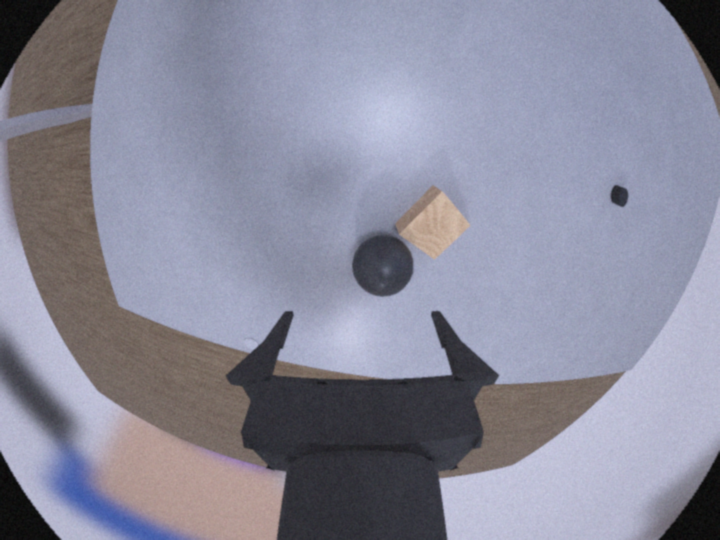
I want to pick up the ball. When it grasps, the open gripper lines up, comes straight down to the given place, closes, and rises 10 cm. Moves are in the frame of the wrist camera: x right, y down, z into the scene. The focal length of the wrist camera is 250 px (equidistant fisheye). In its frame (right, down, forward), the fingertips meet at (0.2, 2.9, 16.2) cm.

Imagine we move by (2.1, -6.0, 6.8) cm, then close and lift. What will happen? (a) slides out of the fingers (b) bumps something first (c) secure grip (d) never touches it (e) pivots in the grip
d

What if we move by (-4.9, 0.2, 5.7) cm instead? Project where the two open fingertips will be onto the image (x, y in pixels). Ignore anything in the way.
(259, 303) and (357, 305)

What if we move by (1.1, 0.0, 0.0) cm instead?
(309, 313) and (446, 312)

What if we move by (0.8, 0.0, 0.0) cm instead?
(305, 313) and (442, 312)

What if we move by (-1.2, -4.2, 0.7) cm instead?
(279, 250) and (411, 249)
